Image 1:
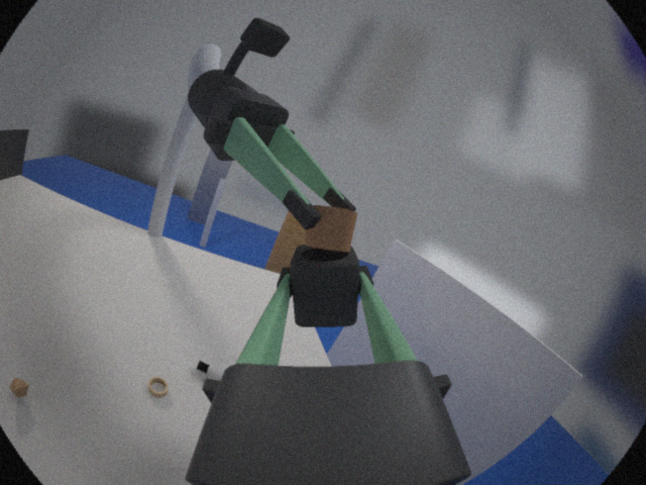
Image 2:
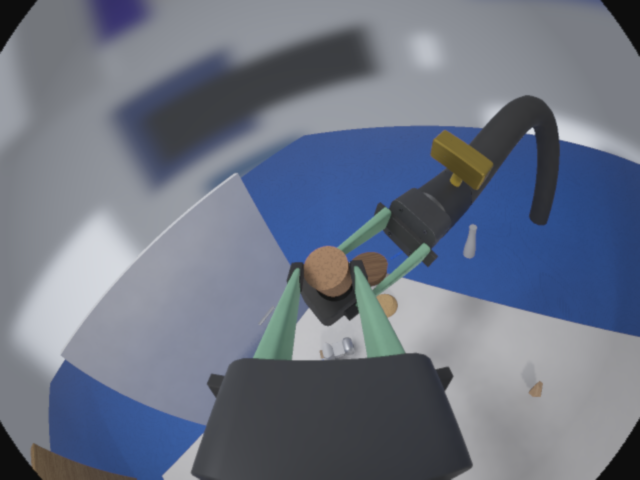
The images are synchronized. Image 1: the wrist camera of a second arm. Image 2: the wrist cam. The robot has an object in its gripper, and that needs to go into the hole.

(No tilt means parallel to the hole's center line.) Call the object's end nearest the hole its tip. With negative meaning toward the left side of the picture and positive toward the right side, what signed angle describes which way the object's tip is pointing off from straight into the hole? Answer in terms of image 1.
-10°

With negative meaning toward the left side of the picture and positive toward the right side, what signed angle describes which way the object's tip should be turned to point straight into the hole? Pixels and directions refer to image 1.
+10°

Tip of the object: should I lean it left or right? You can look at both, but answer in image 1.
Right.

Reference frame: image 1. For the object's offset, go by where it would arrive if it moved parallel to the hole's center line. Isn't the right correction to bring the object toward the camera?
No

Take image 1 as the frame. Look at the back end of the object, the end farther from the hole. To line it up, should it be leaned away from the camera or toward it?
Toward it

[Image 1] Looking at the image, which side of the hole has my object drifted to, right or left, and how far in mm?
Right, 1.6 mm

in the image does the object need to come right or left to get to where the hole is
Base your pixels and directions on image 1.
left

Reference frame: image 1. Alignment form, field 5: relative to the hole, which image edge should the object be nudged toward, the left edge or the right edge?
Left edge
